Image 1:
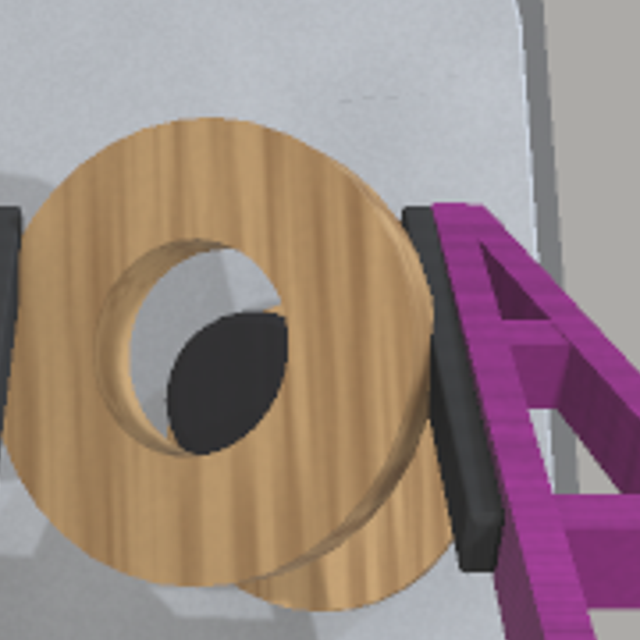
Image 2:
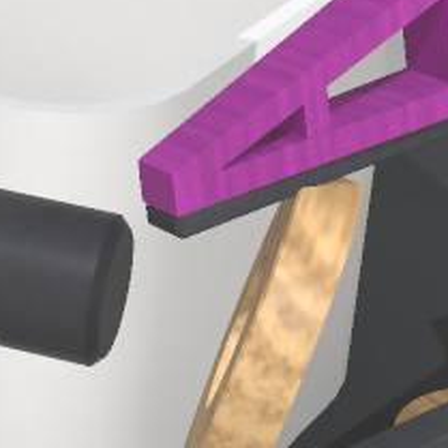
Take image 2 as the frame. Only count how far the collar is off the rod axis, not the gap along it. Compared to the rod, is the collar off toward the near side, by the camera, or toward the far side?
Toward the near side, 1.3 mm.

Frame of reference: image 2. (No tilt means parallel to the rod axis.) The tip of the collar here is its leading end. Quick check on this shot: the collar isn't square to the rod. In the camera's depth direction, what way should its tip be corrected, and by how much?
Away from the camera, 11°

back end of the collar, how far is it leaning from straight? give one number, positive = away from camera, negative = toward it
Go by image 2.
+11°

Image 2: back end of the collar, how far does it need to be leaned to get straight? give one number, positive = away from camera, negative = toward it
-11°

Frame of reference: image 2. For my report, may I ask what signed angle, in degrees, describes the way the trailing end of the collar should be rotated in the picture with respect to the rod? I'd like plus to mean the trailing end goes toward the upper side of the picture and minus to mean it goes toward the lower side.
+10°

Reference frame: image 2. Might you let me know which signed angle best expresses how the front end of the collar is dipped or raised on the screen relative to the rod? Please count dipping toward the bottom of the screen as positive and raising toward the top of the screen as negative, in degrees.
-10°

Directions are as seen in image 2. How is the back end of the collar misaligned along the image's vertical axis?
Tilted down

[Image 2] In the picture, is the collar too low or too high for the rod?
It's too low in the picture.
